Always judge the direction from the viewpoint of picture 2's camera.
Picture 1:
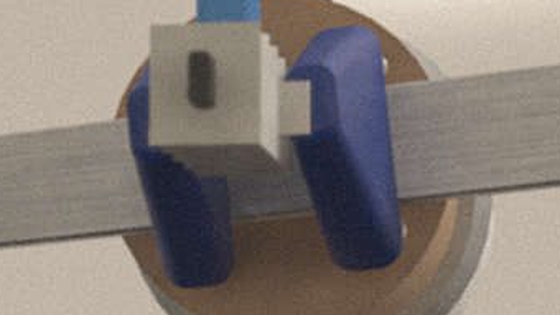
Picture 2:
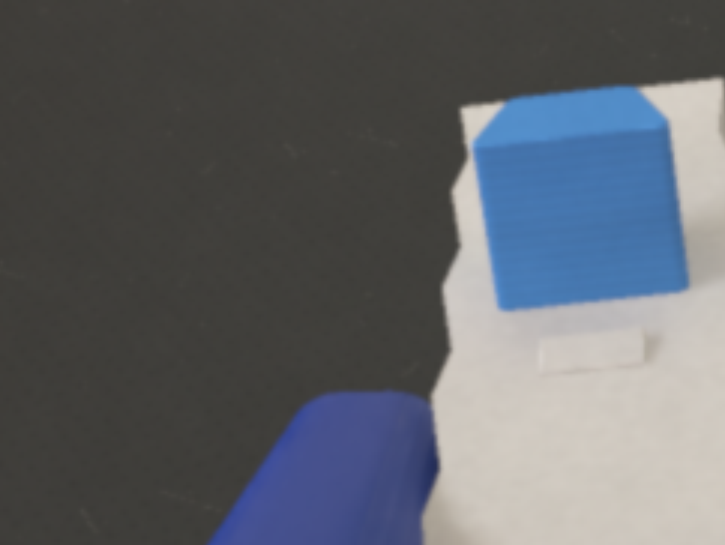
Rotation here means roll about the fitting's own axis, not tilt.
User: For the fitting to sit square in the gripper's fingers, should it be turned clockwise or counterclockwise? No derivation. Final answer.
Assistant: Clockwise
